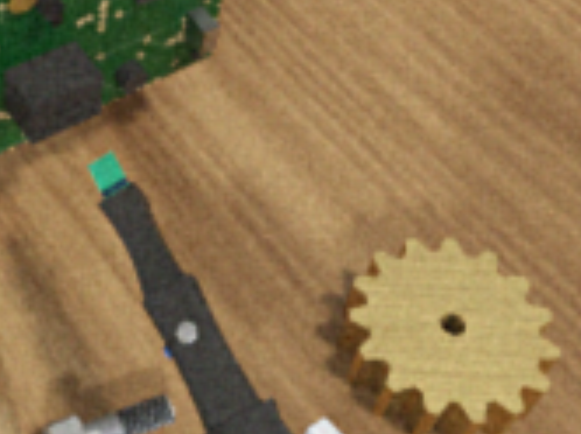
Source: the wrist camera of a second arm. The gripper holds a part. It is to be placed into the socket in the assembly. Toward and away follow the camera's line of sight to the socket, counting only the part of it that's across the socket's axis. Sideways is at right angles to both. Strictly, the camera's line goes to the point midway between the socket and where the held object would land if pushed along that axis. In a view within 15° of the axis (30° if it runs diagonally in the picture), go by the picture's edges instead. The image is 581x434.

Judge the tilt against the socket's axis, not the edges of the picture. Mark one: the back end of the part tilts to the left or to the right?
left

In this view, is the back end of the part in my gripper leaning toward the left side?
Yes

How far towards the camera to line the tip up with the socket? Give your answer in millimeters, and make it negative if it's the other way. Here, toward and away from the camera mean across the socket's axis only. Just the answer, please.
1.4

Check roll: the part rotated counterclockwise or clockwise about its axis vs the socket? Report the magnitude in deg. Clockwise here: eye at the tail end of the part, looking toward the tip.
Hard to tell from this view: probably between 16° clockwise and 39° counterclockwise. A closer look or another angle would help.
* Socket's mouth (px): (67, 111)
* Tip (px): (101, 159)
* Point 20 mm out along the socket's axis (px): (112, 170)

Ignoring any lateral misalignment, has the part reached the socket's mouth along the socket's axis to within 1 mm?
No
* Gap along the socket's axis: 15.2 mm
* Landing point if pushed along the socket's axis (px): (67, 115)
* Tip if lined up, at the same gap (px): (101, 155)
